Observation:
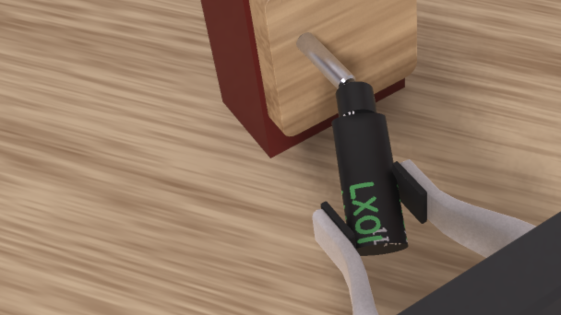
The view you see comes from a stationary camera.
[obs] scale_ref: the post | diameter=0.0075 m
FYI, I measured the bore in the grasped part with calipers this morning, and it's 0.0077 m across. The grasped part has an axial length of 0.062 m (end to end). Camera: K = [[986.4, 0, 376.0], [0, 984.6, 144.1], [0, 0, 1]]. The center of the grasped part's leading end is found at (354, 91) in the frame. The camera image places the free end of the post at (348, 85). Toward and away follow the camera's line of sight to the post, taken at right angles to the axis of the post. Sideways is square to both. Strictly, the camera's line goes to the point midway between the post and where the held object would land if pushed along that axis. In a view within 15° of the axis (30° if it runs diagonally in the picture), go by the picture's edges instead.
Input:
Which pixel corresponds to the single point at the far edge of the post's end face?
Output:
(351, 88)
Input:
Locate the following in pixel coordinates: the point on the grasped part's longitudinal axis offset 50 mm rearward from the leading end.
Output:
(374, 217)
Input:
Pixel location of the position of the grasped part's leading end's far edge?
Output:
(362, 99)
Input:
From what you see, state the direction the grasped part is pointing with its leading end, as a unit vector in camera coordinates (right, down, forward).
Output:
[-0.14, -0.86, 0.49]
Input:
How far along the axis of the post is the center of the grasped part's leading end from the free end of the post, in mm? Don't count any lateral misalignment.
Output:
4 mm
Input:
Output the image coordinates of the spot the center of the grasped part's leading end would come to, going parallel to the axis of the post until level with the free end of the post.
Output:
(348, 85)
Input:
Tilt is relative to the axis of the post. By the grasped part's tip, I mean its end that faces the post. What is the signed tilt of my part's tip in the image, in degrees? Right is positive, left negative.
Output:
29°
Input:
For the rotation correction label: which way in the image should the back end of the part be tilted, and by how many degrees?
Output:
Right, 29°
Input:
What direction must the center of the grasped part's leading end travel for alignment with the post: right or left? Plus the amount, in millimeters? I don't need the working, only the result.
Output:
0 mm
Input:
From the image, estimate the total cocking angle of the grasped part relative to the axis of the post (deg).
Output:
29°
